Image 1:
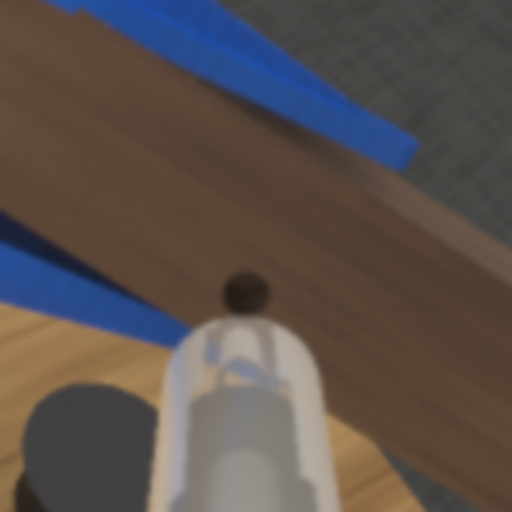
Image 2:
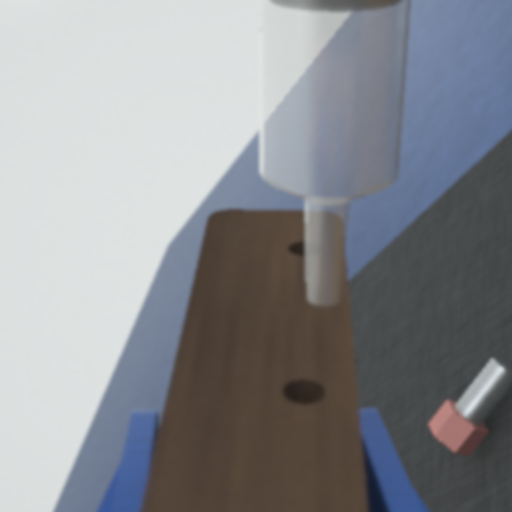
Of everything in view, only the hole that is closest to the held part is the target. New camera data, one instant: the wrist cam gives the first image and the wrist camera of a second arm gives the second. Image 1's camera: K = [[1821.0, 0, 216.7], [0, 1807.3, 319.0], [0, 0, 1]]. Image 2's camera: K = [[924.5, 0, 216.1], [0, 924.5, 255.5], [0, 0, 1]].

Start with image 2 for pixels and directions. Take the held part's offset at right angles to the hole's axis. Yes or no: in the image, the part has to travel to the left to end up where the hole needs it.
Yes
